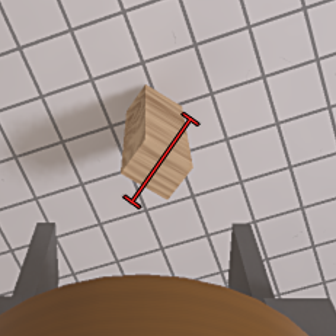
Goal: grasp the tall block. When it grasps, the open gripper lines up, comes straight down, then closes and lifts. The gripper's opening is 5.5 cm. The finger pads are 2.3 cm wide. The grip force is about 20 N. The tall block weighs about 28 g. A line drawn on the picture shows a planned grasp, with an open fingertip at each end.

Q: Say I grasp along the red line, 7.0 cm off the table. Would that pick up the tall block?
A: Yes.
